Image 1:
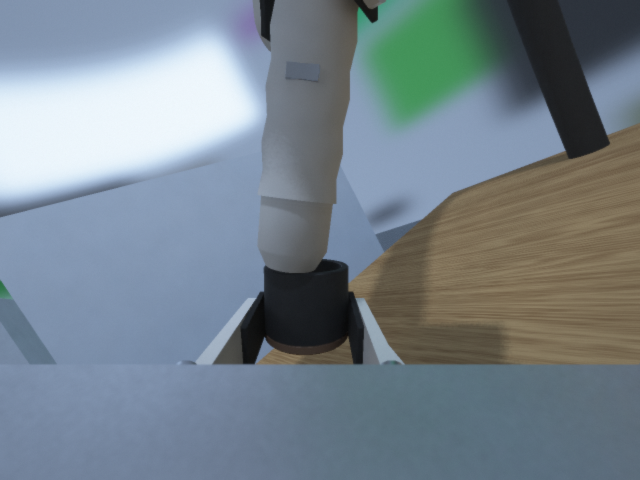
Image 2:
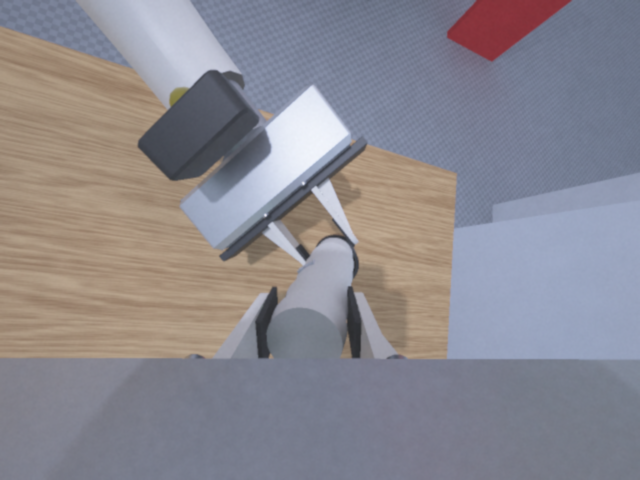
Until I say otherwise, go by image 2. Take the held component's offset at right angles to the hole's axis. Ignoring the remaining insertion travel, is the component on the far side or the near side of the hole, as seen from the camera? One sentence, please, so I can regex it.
It is on the near side.

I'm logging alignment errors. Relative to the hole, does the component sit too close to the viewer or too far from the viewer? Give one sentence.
It sits too close to the viewer.

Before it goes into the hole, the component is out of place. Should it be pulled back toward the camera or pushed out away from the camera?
Pushed out

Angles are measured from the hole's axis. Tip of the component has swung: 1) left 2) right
2
